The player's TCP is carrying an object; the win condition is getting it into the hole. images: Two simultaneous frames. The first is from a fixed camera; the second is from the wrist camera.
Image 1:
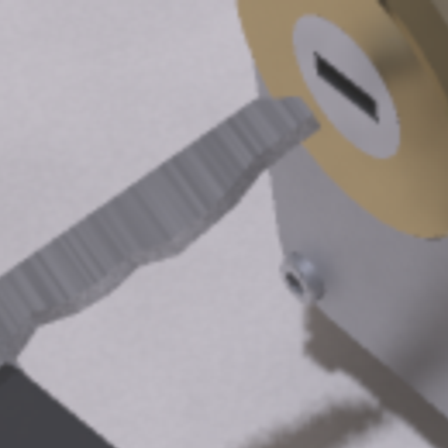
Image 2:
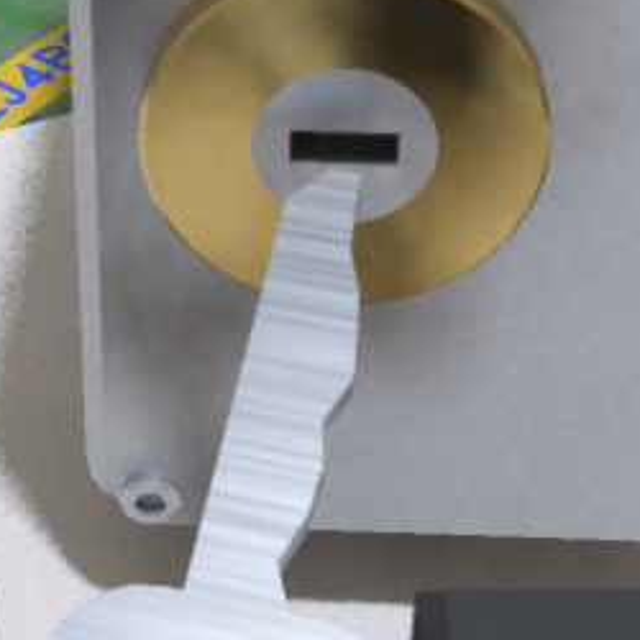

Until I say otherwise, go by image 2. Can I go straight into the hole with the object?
No. Swing the object's tail end 13° to the right and 16° nearer to the camera, pivoting on its tip. Then guide it straight in.
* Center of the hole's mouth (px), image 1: [346, 87]
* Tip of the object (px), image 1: [311, 112]
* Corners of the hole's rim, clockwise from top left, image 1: [314, 50], [376, 100], [379, 123], [317, 74]
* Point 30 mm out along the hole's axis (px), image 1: [54, 283]
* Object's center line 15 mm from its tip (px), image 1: [157, 219]
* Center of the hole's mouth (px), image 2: [344, 147]
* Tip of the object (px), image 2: [346, 181]
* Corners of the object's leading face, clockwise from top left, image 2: [331, 169], [361, 174], [361, 193], [330, 188]
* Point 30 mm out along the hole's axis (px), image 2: [361, 468]
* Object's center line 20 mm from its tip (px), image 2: [284, 444]
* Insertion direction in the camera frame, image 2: [0.04, -0.46, 0.89]
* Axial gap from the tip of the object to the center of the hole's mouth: 3.8 mm
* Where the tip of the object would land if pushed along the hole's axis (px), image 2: [344, 149]
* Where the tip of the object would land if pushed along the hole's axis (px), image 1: [347, 88]
